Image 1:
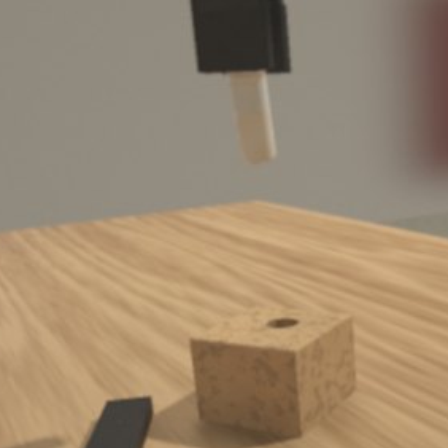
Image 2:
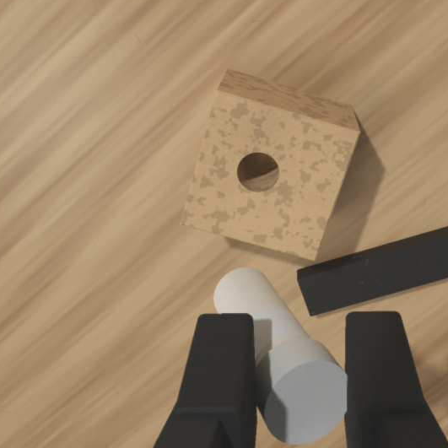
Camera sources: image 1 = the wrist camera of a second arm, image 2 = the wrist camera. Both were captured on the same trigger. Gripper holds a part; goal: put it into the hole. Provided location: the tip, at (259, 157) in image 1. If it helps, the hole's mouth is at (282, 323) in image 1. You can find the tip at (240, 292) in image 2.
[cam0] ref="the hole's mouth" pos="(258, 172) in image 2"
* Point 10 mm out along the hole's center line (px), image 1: (280, 299)
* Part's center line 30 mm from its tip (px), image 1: (247, 79)
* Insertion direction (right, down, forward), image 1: [0.04, 0.96, 0.28]
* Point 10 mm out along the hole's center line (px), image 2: (256, 184)
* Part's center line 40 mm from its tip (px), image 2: (307, 401)
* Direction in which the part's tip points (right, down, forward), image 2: [-0.36, -0.23, 0.90]
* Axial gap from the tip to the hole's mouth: 66.3 mm
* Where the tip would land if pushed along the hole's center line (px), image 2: (257, 182)
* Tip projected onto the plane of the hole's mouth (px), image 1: (273, 323)

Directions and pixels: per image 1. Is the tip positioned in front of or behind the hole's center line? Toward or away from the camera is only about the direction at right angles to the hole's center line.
Behind

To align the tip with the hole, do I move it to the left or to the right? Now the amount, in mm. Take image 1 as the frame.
Right, 3.4 mm

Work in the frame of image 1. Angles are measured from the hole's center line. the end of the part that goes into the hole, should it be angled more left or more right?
left

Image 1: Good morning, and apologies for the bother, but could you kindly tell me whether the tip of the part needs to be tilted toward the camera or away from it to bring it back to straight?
Toward

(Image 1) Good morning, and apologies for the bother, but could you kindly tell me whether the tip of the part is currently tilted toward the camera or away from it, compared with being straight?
Away
